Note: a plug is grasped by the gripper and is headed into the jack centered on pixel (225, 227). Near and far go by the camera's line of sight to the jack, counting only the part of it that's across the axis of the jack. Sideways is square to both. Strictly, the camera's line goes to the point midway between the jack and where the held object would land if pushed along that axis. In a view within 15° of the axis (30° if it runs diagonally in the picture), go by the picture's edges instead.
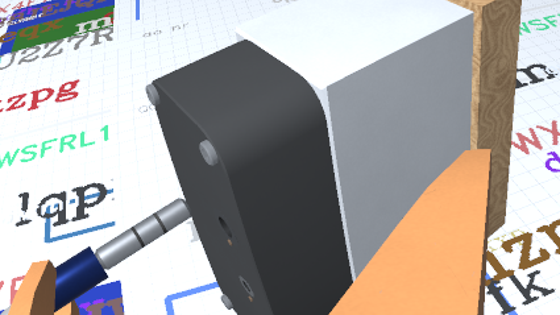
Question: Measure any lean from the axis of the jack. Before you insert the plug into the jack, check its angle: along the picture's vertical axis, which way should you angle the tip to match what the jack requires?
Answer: Down
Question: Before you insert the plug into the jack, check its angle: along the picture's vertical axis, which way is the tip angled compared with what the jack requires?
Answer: Up
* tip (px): (187, 206)
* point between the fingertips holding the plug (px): (56, 281)
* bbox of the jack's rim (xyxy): [218, 216, 232, 237]
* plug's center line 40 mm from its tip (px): (69, 280)
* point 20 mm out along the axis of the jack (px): (167, 262)
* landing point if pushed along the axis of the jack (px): (206, 194)
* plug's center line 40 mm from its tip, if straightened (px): (66, 275)
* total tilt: 3°
